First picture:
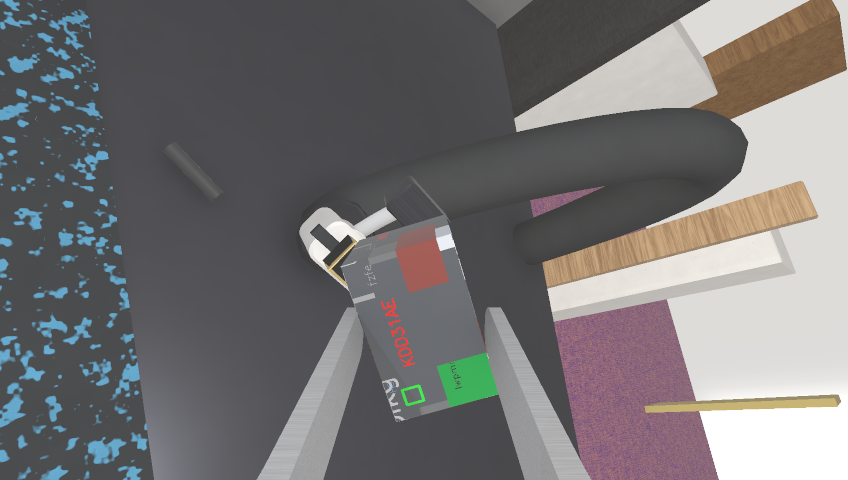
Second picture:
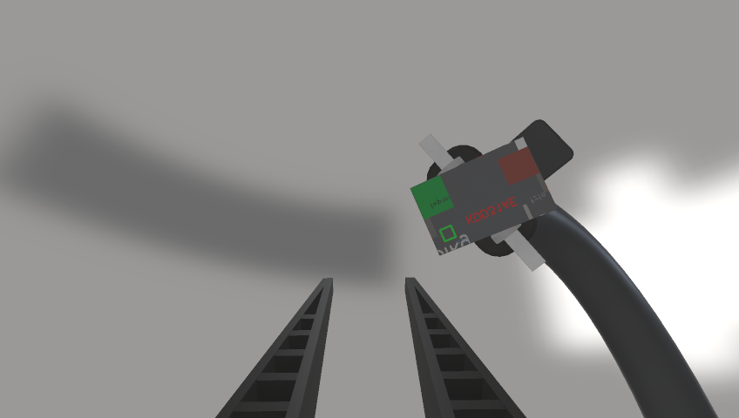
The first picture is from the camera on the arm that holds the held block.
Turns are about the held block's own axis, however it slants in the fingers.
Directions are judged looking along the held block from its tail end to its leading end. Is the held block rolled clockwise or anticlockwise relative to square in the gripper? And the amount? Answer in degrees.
anticlockwise, 17.0°
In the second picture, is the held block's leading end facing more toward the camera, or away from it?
toward
